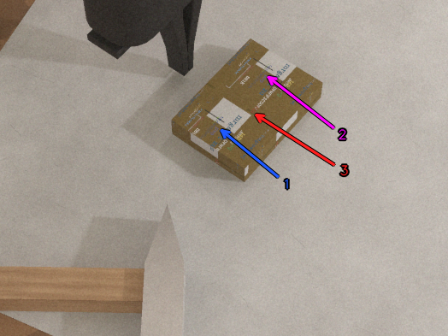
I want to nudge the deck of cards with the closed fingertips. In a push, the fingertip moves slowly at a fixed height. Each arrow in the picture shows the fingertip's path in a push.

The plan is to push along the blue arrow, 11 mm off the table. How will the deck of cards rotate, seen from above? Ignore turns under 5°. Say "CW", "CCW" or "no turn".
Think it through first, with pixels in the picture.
The push goes from (277, 176) to (221, 130).
In the picture, it goes mostly left.
The center of mass is at (247, 108).
The push's line passes below the center of mass.
Pushing left, below the center of mass, turns it clockwise.
Answer: CW
